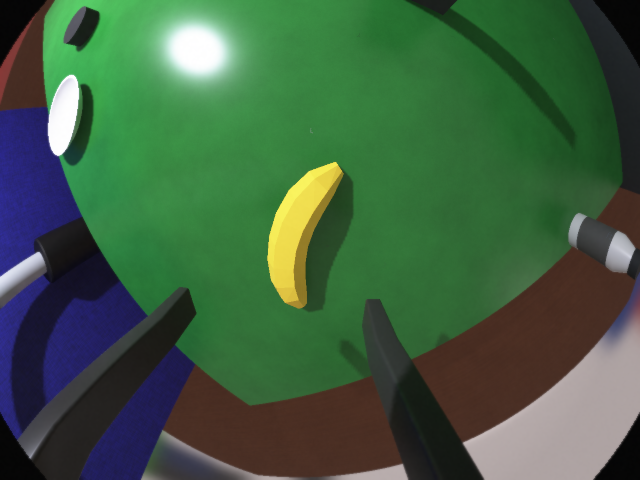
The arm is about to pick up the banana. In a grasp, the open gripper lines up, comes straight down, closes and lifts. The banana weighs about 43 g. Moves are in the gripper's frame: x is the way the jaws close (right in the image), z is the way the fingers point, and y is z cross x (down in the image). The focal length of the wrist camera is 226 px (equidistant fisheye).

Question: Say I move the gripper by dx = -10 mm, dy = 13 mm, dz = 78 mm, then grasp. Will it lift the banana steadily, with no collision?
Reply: Yes

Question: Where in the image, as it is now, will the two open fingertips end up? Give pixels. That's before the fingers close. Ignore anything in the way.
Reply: [235, 254] and [334, 258]

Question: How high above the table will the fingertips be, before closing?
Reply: 6 mm
